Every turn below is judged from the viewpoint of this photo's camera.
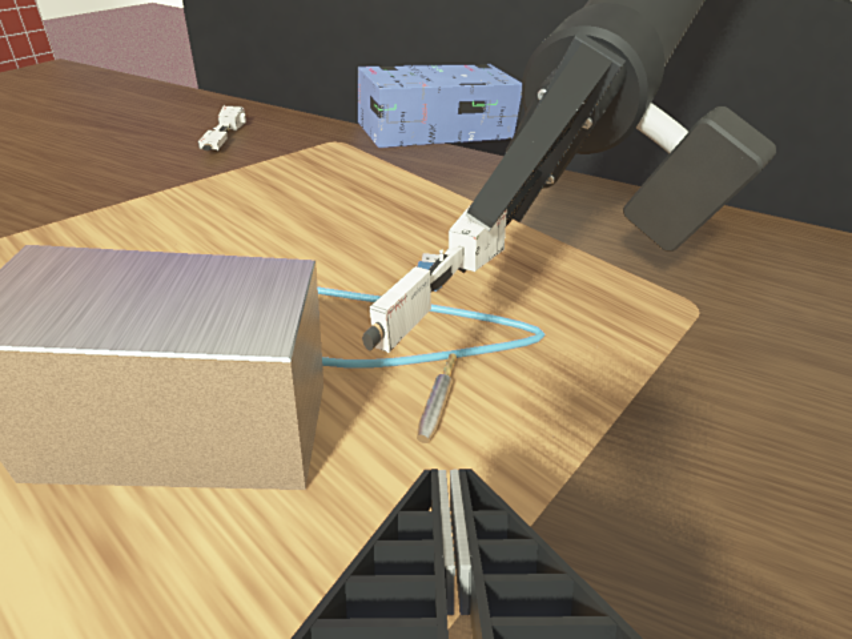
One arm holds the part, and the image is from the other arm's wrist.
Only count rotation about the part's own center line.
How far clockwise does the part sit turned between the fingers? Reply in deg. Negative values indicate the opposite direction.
-27.2
